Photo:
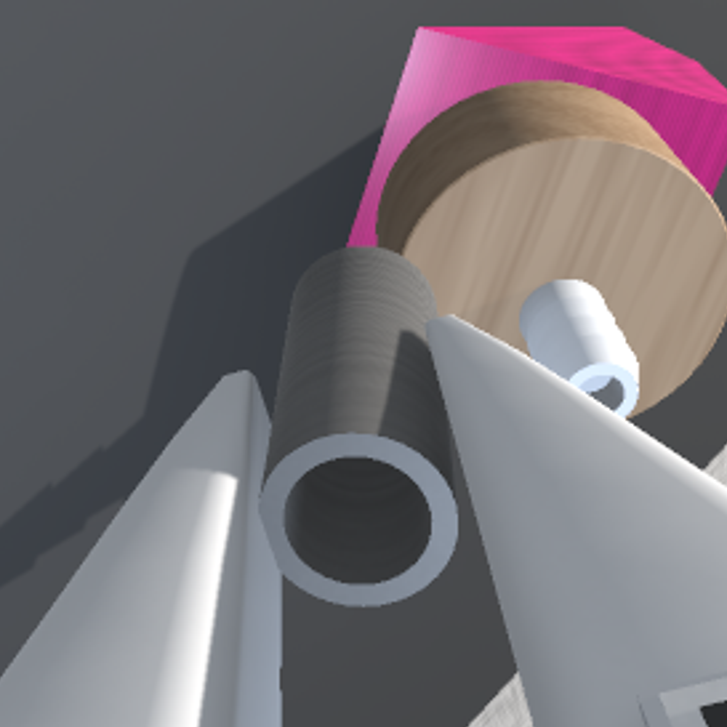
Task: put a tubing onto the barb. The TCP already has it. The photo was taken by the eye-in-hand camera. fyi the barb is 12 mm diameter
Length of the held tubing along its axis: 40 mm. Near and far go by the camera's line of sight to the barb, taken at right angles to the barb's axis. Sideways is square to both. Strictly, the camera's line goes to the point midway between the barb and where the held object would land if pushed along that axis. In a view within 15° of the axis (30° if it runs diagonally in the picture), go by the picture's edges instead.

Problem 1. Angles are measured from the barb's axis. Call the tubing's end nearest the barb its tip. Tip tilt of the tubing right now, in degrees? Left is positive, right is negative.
-5°
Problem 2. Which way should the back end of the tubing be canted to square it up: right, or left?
It should be canted right.
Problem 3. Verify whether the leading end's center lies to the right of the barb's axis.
No
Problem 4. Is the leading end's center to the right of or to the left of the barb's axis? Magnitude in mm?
Left, 23 mm
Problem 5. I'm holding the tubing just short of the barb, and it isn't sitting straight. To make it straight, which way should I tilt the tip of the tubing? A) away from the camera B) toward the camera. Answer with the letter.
B
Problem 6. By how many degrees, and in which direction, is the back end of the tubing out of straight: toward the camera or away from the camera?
7°, toward the camera
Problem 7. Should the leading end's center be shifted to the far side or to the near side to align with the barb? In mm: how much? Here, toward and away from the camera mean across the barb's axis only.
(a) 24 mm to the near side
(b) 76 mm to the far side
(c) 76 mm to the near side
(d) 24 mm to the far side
d
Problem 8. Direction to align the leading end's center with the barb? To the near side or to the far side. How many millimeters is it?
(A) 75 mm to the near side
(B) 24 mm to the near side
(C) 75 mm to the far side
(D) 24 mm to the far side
D
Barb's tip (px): [600, 395]
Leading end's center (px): [363, 312]
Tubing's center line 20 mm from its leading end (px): [360, 401]
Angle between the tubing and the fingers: 5°
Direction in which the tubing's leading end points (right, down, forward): [0.10, -0.28, 0.96]
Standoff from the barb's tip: 5 mm
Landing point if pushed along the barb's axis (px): [359, 292]
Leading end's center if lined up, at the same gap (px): [611, 417]
